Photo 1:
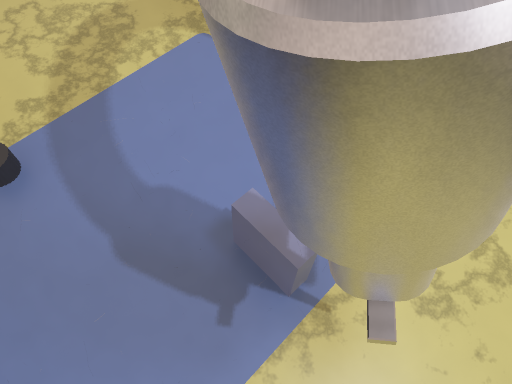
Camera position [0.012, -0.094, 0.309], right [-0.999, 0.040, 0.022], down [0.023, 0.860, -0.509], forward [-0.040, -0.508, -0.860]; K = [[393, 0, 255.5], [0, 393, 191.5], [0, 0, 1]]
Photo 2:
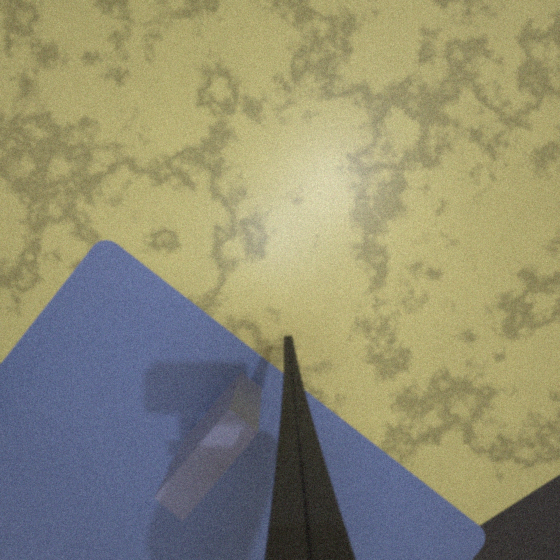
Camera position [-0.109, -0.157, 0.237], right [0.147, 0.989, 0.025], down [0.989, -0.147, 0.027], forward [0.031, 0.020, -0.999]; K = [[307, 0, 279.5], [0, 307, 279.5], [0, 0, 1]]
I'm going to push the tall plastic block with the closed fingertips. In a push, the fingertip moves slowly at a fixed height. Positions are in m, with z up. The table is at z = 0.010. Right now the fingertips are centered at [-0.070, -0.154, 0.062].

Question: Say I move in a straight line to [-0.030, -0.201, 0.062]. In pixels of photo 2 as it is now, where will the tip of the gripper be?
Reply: [216, 418]

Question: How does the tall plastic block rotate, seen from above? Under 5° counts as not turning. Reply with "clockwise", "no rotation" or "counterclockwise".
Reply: counterclockwise
